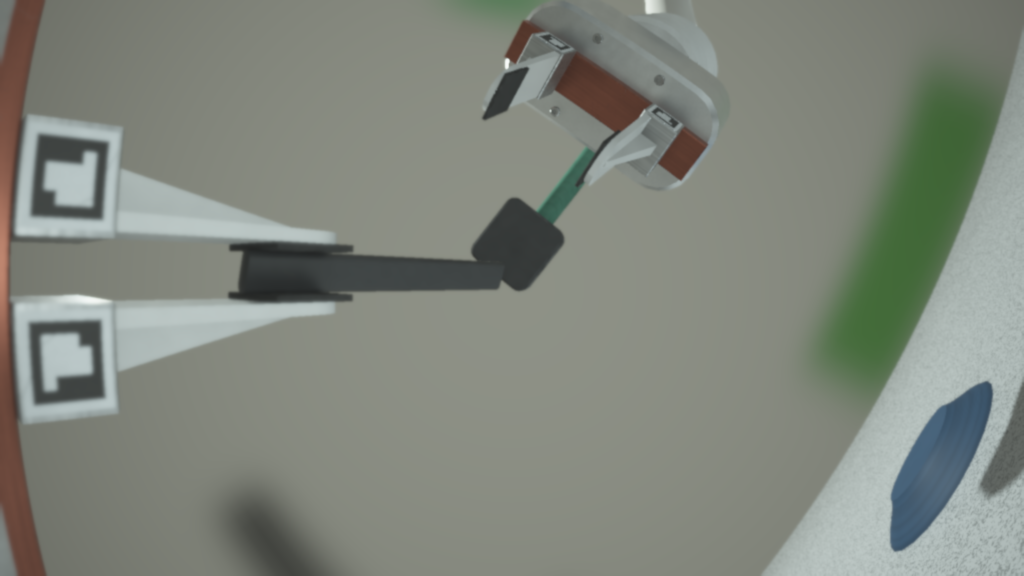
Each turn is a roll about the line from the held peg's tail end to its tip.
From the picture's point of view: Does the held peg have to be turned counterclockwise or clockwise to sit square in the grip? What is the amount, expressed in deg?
counterclockwise, 15°
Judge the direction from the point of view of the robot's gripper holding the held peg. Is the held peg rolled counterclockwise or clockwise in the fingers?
clockwise
